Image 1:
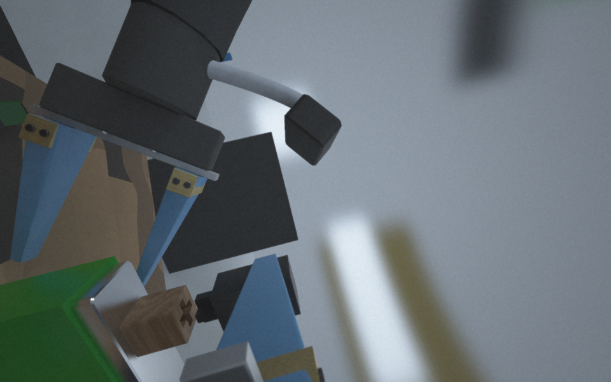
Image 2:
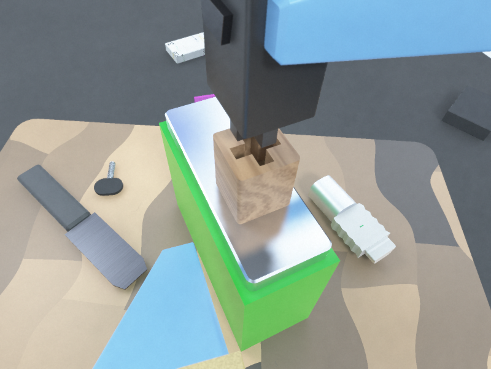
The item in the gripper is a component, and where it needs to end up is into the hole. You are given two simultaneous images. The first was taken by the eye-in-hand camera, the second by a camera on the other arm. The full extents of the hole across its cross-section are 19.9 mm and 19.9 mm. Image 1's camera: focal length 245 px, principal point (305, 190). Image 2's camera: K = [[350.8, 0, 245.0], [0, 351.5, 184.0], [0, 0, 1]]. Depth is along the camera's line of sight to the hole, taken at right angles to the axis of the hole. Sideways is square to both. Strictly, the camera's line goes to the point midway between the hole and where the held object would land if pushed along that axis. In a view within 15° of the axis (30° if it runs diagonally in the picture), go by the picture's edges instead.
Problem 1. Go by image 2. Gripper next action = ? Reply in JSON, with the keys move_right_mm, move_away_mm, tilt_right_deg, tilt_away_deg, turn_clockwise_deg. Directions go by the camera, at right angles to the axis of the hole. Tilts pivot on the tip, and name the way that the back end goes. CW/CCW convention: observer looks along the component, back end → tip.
{"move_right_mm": 0.0, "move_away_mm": 0.0, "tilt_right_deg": 0, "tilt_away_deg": 0, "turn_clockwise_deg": 0}

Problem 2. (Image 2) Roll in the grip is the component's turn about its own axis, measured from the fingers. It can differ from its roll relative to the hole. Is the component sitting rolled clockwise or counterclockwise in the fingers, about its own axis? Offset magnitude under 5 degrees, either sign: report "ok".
ok

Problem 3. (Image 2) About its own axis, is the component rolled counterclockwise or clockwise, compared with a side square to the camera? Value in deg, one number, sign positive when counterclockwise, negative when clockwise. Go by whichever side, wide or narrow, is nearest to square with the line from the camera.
30
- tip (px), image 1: (200, 308)
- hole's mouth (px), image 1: (186, 312)
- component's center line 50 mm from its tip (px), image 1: (272, 289)
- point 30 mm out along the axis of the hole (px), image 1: (230, 300)
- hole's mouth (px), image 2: (255, 146)
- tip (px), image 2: (256, 129)
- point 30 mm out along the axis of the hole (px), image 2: (260, 83)
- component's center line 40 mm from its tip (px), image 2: (264, 27)
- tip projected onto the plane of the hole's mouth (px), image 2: (255, 146)
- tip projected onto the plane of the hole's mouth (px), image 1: (186, 312)

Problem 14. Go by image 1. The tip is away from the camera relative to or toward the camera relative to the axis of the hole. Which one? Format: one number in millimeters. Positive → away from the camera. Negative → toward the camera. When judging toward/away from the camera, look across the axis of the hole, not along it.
0.0
